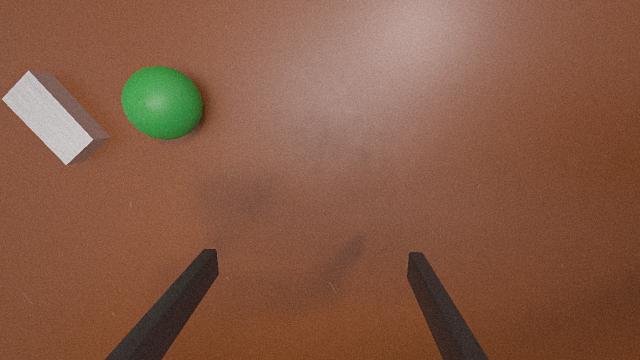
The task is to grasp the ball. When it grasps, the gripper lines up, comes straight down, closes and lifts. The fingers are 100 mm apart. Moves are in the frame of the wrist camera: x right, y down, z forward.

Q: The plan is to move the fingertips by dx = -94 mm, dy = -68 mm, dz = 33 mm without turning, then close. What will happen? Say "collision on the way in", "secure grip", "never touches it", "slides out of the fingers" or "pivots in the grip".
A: slides out of the fingers
